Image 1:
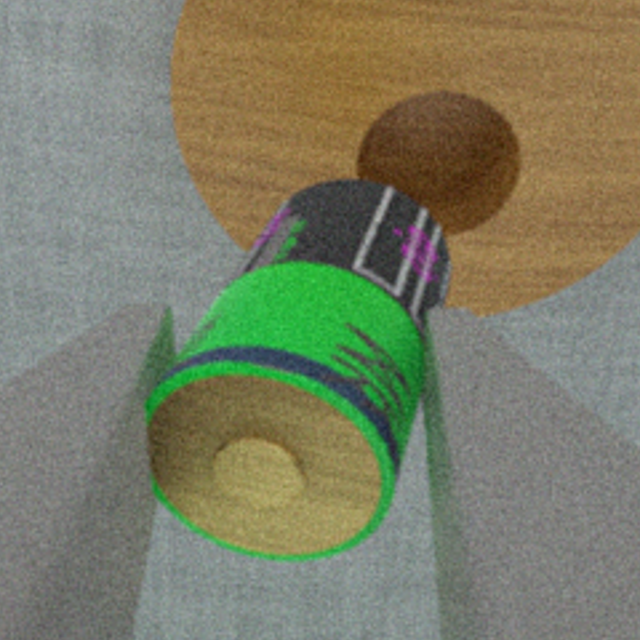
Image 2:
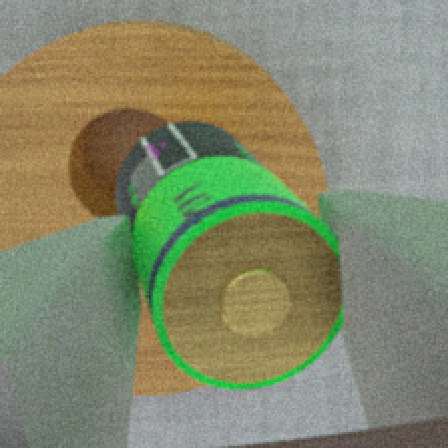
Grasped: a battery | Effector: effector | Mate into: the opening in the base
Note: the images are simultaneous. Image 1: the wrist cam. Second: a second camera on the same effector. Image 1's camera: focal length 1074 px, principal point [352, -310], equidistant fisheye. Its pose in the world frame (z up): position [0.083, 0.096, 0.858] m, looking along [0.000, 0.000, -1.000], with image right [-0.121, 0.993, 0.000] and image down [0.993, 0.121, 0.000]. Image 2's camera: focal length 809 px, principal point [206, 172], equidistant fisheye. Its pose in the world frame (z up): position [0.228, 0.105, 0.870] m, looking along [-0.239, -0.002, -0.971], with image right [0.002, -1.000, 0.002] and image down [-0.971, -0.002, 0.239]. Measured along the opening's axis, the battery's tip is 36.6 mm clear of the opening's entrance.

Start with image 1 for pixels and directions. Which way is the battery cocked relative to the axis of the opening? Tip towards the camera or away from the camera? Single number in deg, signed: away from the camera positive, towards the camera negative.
4
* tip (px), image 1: [355, 263]
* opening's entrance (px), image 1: [439, 166]
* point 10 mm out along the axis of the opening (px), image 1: [443, 187]
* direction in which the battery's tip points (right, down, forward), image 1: [0.19, 0.06, 0.98]
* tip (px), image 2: [186, 190]
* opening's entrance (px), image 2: [128, 168]
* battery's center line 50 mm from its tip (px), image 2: [238, 275]
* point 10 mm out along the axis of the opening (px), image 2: [125, 177]
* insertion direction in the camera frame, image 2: [0.00, -0.24, 0.97]
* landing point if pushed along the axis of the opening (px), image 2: [189, 155]
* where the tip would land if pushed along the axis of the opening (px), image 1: [355, 174]
